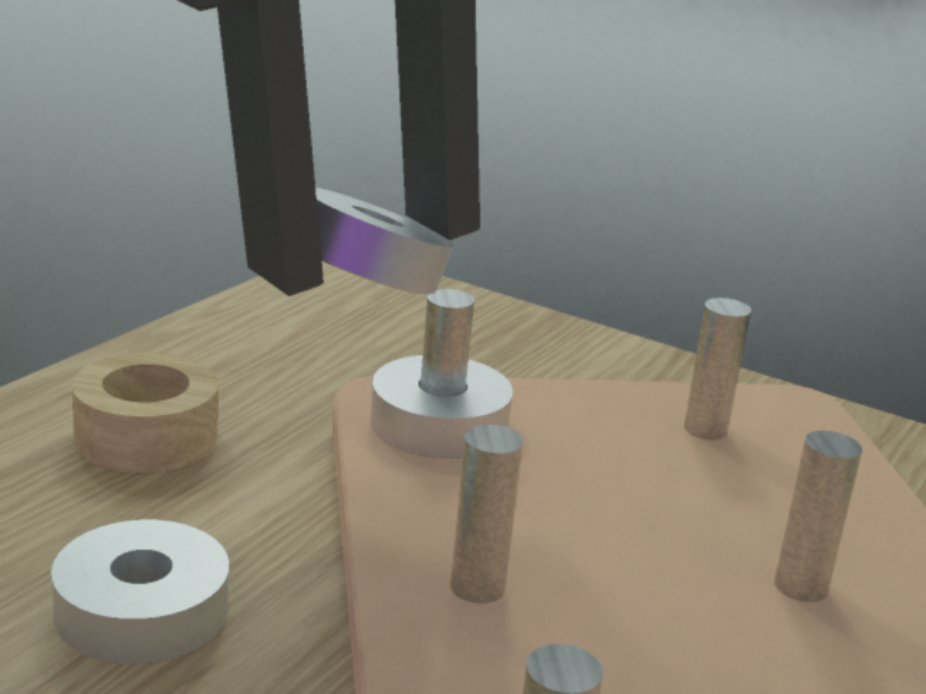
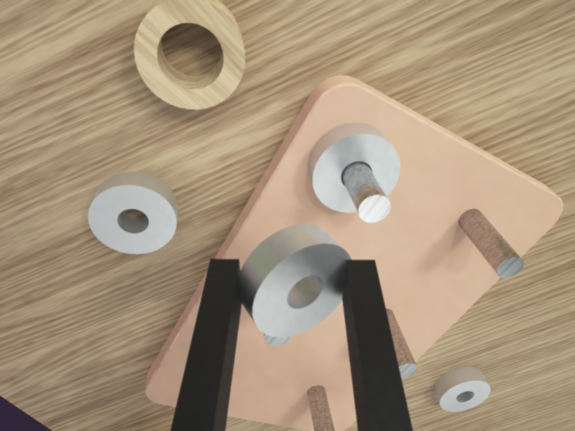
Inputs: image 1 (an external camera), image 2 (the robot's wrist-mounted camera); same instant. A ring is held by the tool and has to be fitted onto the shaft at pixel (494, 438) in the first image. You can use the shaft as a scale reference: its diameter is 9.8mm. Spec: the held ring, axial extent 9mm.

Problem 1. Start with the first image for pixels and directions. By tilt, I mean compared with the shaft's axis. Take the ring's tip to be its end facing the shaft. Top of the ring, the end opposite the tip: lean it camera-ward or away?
Camera-ward
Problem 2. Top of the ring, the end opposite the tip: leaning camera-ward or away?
Away
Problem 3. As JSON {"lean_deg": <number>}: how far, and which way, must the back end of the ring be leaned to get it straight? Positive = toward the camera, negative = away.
{"lean_deg": 13}
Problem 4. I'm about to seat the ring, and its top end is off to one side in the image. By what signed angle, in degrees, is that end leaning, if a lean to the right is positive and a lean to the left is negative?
16°
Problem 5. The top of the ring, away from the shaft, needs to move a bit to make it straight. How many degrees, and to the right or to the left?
16° to the left
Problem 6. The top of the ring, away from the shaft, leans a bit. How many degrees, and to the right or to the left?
16° to the right
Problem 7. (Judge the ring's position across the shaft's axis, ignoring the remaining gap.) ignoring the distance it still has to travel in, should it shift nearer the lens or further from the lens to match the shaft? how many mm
nearer the lens, 36 mm
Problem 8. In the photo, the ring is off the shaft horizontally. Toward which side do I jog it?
The right side
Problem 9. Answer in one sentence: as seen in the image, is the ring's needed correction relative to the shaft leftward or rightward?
Its needed correction is rightward.
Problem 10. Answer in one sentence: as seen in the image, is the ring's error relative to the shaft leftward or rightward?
Its error is leftward.
